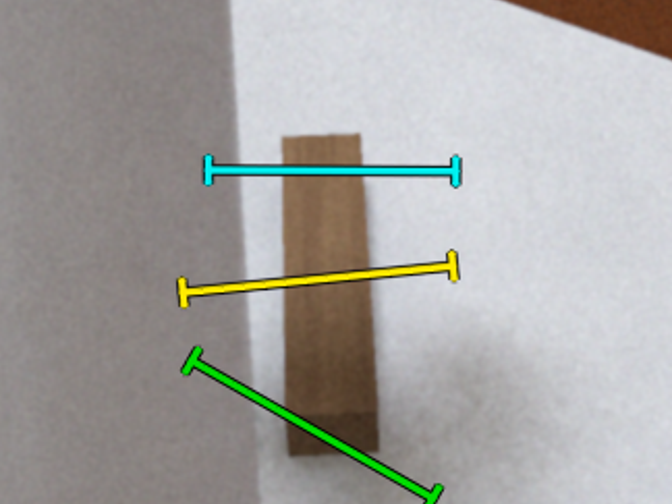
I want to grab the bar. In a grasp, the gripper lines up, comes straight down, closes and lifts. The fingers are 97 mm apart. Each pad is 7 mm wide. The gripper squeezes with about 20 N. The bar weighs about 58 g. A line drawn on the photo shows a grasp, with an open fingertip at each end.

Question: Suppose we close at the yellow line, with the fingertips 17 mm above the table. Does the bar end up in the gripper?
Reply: Yes
